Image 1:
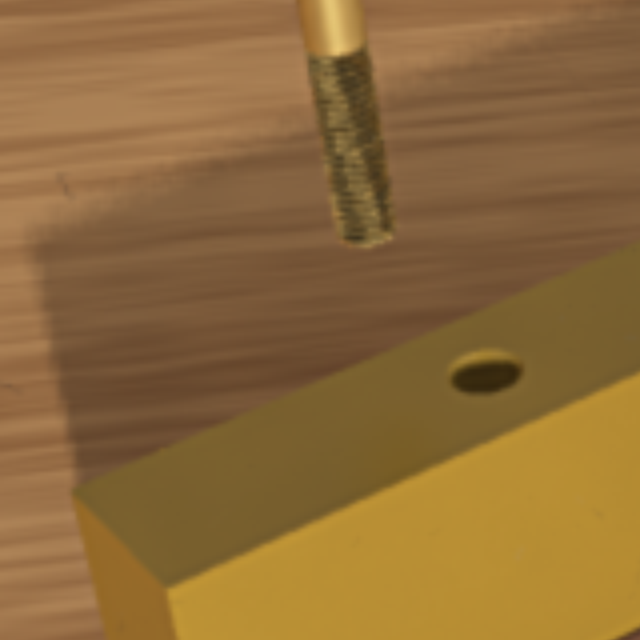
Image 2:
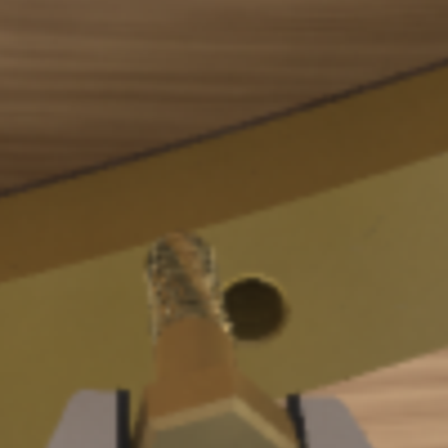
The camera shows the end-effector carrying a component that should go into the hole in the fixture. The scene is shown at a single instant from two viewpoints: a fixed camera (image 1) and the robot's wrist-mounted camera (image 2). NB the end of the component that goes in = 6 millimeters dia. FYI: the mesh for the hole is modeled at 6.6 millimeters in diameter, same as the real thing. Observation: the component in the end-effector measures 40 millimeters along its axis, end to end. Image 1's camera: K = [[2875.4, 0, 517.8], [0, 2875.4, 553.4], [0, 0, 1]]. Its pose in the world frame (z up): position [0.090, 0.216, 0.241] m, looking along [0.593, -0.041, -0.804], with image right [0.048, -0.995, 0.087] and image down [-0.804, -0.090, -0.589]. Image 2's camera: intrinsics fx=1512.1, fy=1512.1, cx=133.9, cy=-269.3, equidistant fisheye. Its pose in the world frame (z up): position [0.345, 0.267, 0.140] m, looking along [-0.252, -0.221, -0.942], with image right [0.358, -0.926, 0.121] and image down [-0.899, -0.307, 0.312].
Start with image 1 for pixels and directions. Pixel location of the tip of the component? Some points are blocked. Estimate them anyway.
(366, 231)
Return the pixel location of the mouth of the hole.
(485, 372)
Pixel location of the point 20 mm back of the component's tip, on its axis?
(335, 41)
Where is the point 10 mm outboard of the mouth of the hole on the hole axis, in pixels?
(473, 282)
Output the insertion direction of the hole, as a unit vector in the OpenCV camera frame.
[0.10, 0.79, 0.60]
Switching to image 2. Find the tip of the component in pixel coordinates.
(179, 262)
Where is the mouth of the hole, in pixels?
(251, 311)
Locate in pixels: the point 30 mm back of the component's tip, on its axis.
(202, 409)
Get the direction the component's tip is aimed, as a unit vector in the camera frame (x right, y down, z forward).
[-0.02, 0.01, 1.00]
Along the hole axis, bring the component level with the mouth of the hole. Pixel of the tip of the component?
(171, 218)
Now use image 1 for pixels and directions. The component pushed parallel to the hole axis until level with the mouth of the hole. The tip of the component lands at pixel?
(383, 340)
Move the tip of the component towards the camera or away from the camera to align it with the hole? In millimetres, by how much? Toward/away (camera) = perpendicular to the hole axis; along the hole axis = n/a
Towards, 7.9 mm
